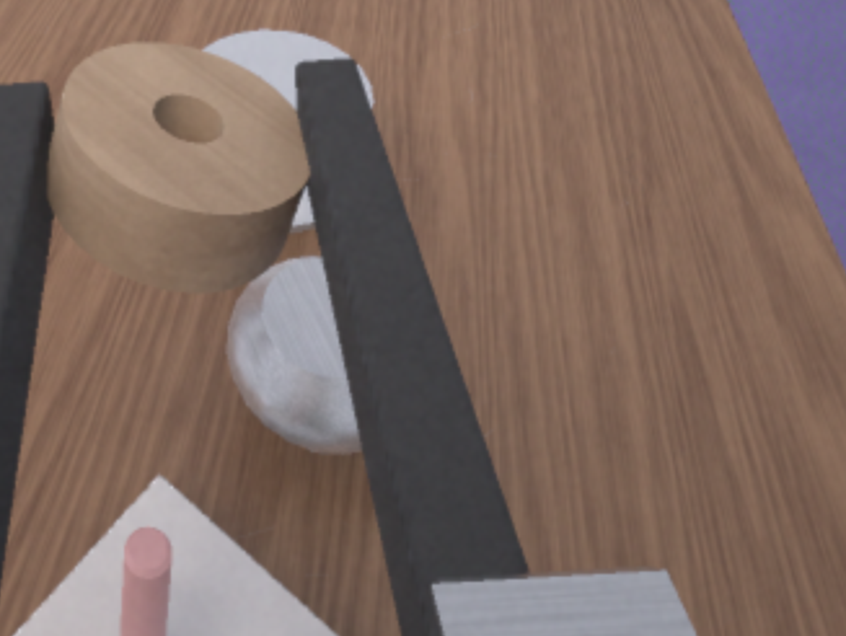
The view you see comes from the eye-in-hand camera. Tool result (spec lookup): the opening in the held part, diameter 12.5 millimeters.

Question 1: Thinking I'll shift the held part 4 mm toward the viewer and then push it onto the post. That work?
Not yet. Tilt the held part's tail end 11 degrees to the left, pivoting on its leading end. Then make that move, and guide it straight on.
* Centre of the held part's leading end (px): (167, 191)
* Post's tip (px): (148, 548)
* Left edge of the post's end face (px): (129, 547)
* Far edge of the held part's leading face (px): (171, 114)
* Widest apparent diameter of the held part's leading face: 252 px
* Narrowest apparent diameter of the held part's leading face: 170 px
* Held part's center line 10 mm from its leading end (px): (180, 145)
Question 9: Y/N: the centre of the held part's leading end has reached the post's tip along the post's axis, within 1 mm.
No
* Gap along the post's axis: 87 mm
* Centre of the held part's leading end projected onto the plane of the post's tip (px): (147, 528)
